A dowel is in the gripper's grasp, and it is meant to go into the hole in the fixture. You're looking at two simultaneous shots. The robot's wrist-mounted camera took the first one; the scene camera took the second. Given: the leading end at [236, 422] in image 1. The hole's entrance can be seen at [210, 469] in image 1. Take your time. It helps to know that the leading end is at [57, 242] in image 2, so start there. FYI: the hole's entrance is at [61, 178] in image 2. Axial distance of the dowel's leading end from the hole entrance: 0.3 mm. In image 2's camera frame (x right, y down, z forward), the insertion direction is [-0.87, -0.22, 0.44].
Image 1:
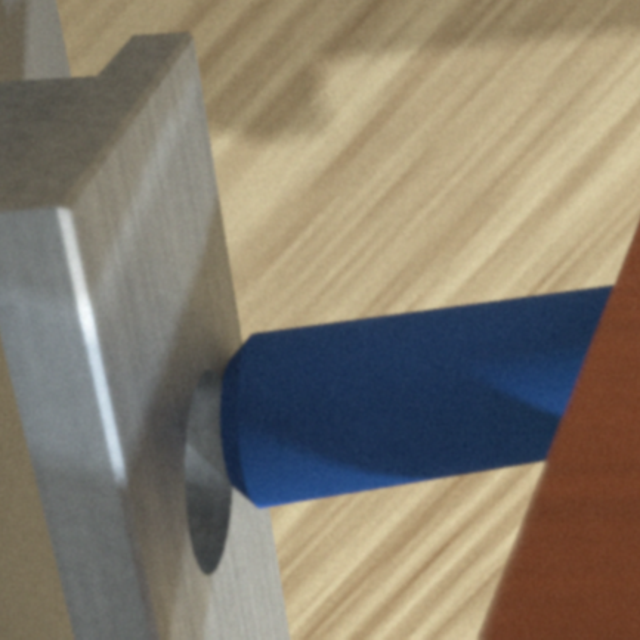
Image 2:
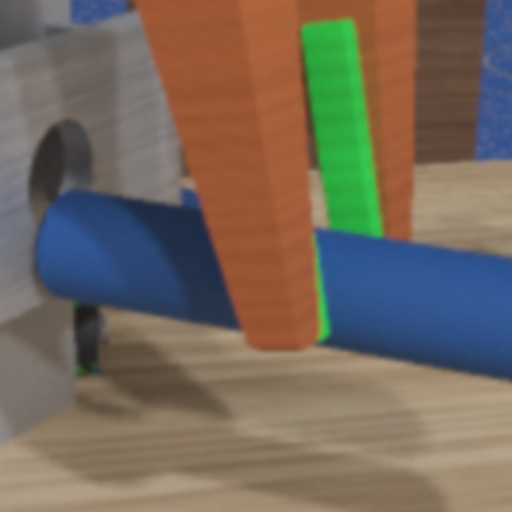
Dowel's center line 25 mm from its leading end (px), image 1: [546, 375]
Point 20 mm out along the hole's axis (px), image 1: [485, 430]
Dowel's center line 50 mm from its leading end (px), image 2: [428, 305]
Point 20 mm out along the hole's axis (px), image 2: [200, 202]
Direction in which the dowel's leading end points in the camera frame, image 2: [-0.88, -0.20, 0.42]
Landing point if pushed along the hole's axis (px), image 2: [55, 241]
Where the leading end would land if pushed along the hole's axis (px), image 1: [232, 422]
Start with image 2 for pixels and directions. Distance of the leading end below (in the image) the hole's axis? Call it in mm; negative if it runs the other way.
8
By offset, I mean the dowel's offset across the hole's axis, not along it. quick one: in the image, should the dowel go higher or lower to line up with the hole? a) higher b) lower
a
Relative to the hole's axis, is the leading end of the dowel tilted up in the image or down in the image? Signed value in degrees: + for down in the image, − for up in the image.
1
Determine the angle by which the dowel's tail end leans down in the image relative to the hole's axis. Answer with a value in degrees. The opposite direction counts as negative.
-1
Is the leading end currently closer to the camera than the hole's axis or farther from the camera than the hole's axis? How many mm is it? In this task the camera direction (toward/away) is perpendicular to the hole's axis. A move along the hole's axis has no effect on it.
Farther, 1 mm
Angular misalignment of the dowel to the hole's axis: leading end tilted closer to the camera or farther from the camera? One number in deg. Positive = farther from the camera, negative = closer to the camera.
-1
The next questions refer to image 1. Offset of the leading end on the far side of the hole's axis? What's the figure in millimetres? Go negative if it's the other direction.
7
